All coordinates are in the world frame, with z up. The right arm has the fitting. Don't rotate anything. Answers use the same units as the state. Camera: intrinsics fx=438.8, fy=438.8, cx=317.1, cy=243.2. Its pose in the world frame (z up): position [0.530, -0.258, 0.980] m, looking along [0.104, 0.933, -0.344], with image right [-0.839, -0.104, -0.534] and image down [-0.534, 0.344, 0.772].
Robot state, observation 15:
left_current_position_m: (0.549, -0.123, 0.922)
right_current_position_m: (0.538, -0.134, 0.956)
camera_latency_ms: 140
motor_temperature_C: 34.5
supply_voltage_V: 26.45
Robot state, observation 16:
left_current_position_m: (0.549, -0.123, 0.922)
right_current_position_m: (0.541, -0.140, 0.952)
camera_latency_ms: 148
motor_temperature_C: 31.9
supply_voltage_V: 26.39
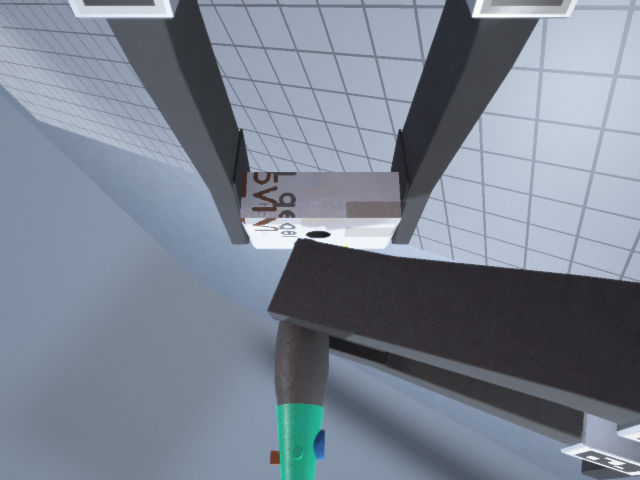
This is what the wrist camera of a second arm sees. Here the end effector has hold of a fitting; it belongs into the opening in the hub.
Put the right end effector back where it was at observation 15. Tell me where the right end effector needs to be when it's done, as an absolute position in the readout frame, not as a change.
(0.538, -0.134, 0.956)
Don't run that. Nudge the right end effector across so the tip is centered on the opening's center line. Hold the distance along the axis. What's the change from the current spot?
(-0.003, 0.006, -0.002)
